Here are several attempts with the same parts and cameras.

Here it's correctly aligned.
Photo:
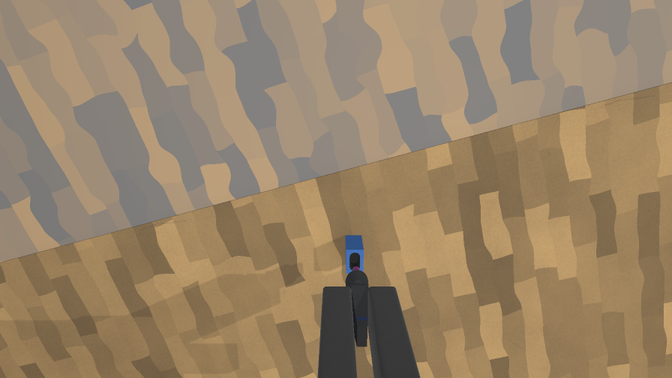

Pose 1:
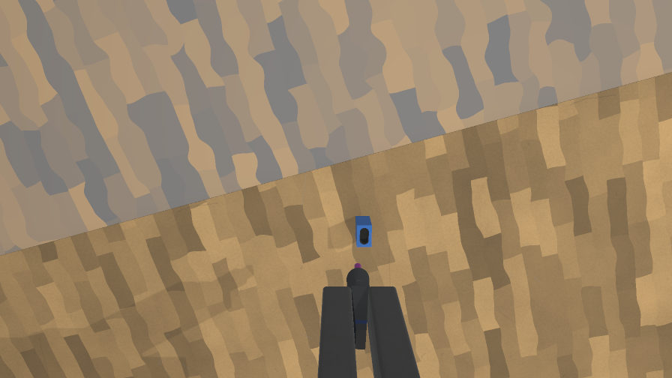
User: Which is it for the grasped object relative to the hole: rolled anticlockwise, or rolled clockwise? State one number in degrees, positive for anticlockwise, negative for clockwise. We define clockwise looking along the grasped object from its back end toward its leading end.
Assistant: -1.4
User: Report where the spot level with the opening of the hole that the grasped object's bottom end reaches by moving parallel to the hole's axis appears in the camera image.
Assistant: (353, 236)

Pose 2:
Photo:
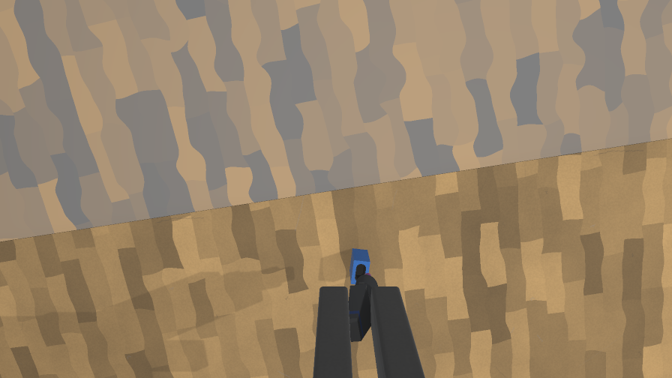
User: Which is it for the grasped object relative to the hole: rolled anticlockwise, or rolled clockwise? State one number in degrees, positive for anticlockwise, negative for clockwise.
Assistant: 17.1
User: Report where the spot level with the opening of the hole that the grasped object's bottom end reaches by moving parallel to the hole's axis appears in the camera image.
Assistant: (365, 263)

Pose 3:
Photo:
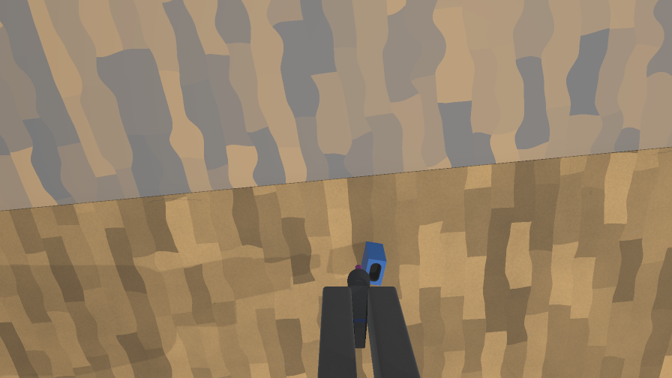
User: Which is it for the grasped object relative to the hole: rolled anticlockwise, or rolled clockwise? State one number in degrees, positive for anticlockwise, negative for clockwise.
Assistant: 10.7
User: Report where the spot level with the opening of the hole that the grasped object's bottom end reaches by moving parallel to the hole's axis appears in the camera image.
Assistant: (358, 269)

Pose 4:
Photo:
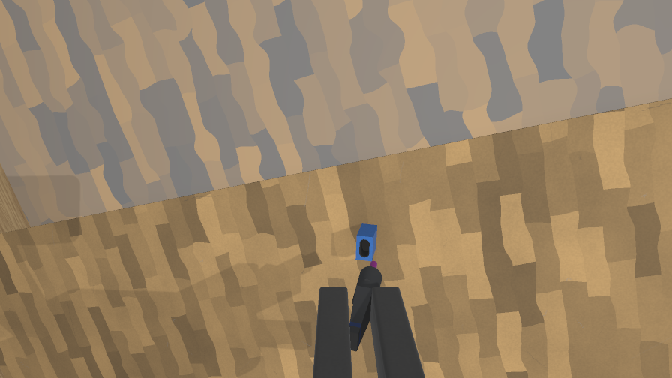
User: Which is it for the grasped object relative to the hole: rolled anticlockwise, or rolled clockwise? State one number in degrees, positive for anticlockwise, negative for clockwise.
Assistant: -3.3
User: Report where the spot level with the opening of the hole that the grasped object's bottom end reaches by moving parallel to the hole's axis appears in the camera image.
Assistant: (378, 249)

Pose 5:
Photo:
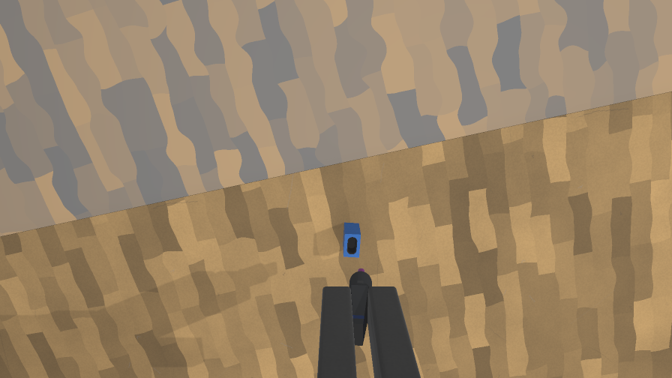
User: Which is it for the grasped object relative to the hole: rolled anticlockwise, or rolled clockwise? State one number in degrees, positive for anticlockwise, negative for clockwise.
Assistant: 3.1
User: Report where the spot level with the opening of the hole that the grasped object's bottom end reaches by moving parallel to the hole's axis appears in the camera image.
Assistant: (357, 249)

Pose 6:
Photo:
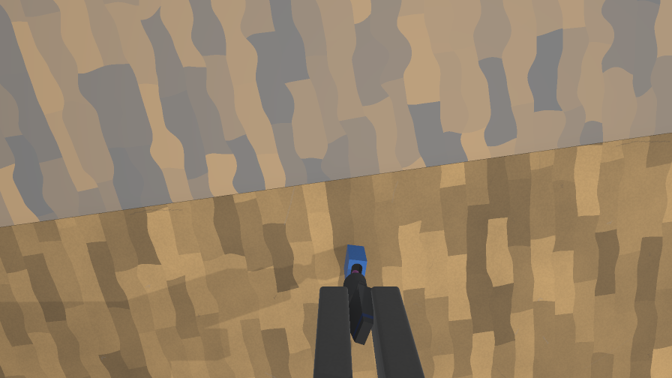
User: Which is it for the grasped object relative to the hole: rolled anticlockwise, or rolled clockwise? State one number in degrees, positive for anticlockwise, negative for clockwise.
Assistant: -12.8
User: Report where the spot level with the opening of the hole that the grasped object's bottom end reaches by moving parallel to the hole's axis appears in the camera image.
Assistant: (353, 274)

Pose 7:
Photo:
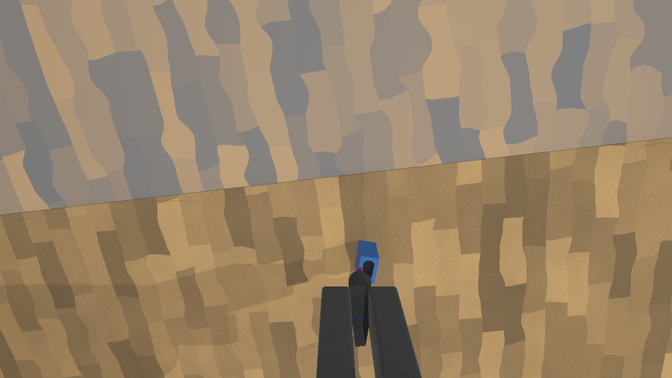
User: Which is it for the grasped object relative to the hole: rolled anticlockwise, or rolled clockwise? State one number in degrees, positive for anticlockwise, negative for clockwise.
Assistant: 15.8
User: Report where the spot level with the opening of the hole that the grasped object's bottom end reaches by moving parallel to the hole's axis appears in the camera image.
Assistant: (360, 273)
